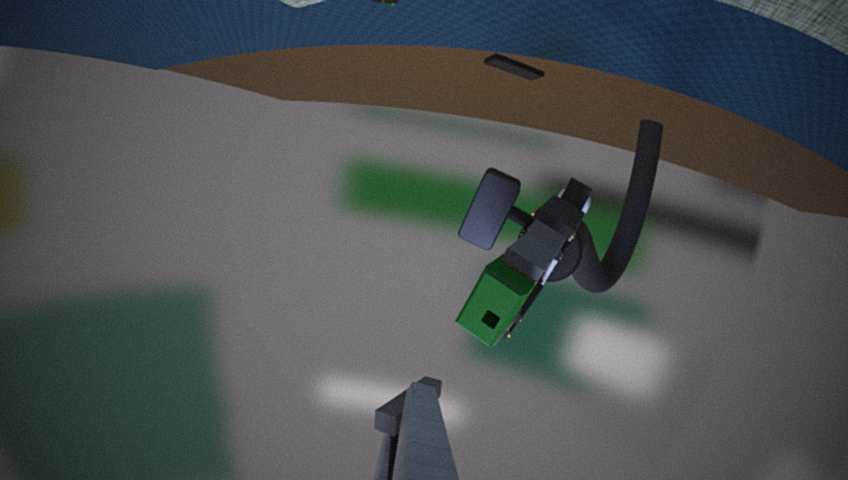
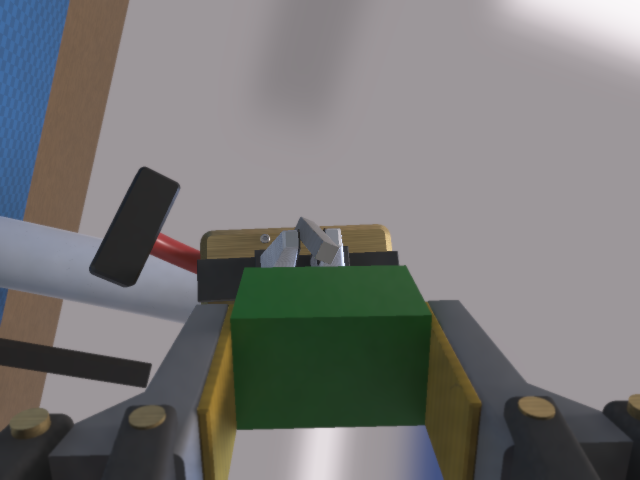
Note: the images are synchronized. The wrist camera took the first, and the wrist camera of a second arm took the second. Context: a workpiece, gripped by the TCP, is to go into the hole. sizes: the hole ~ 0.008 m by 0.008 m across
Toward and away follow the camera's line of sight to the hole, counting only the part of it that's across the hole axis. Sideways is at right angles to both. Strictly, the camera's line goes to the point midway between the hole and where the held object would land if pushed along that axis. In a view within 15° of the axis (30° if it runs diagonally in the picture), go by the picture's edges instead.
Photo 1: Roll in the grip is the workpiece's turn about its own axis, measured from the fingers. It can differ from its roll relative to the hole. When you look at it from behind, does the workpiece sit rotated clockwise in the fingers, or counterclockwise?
counterclockwise
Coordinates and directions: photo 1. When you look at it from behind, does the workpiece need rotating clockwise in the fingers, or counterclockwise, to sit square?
clockwise
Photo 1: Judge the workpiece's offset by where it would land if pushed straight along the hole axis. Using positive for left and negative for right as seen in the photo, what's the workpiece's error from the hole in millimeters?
-2 mm
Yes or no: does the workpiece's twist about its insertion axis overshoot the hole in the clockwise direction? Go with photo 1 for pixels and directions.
No
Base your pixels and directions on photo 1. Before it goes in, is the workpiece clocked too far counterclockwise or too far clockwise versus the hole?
counterclockwise
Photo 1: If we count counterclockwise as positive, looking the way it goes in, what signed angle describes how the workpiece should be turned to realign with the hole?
-27°
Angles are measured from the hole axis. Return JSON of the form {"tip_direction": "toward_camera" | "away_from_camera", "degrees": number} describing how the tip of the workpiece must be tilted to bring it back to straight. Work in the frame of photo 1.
{"tip_direction": "toward_camera", "degrees": 14}
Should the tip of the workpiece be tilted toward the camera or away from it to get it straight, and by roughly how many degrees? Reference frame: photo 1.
Toward the camera, 14°
